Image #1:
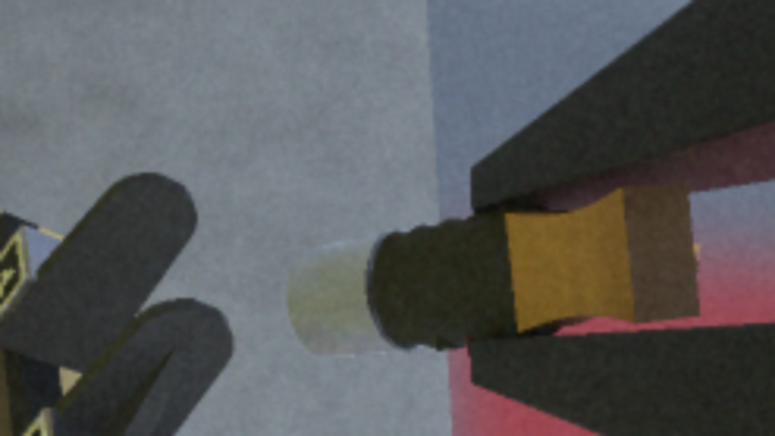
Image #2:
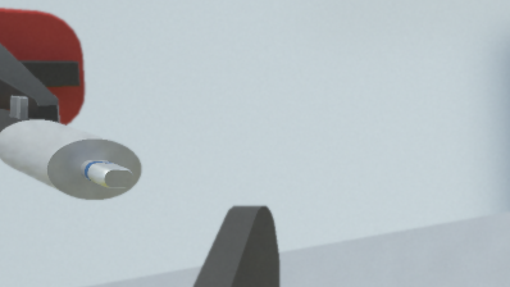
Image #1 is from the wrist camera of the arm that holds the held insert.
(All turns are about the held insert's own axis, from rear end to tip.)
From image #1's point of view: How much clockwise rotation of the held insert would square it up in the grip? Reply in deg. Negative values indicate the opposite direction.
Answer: +7
